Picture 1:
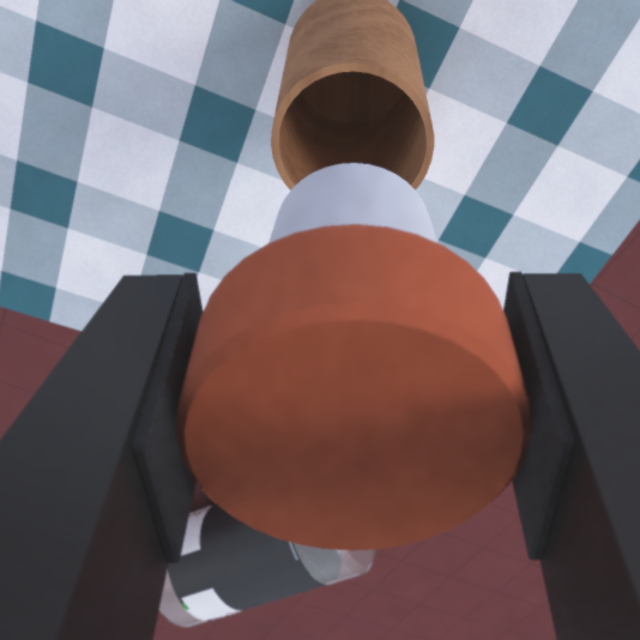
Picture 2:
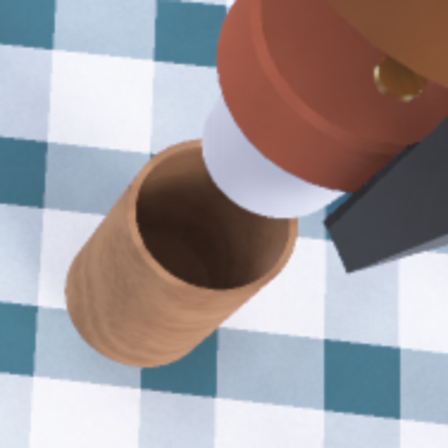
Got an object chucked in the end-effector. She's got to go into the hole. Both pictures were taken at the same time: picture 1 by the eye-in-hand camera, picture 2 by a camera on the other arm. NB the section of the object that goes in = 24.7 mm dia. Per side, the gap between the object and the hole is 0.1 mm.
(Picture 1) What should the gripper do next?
It's lined up and straight, so guide it straight in.
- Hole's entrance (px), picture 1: (352, 146)
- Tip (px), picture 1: (353, 235)
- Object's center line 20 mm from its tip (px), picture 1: (353, 323)
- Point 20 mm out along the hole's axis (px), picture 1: (353, 204)
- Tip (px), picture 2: (276, 149)
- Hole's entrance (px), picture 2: (212, 217)
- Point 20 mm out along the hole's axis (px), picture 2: (255, 171)
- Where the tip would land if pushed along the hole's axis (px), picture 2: (212, 217)
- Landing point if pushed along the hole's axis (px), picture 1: (352, 146)
